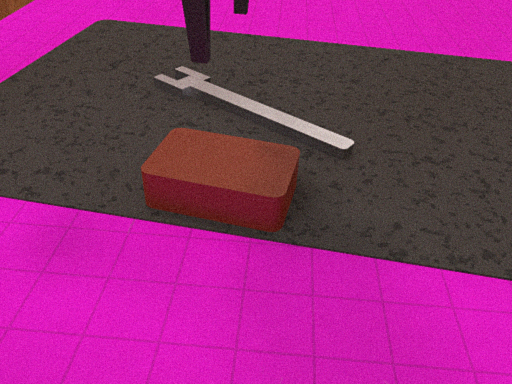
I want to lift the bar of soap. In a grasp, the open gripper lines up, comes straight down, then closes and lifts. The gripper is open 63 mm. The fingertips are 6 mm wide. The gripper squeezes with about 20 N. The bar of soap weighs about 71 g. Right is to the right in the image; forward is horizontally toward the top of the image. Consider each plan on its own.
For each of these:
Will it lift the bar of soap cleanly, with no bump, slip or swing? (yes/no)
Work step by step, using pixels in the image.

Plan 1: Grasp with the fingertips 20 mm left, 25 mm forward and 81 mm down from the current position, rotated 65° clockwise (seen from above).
Open fingertips: (139, 158) and (244, 148)
Their height above the table: 10 mm
Way in: clear.
The fingers overlap it by 13 mm from their tips.
They meet a corner or a slope.
That's too steep for friction to hold.
Answer: no

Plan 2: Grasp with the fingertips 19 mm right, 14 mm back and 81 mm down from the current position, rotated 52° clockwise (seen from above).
Open fingertips: (202, 209) and (307, 181)
Their height above the table: 10 mm
Way in: clear.
The fingers overlap it by 13 mm from their tips.
They meet a corner or a slope.
That's too steep for friction to hold.
Answer: no

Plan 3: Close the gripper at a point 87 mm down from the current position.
Open fingertips: (208, 222) and (237, 157)
Their height above the table: 4 mm
Way in: clear.
The fingers overlap it by 19 mm from their tips.
Width at the pads: 50 mm
Once gripped, the pads press on it head-on.
Weight: about 71 g
Center of mass: (223, 176), 1 mm horizontally from the middle of where it's gripped
The pads can hold that.
Answer: yes
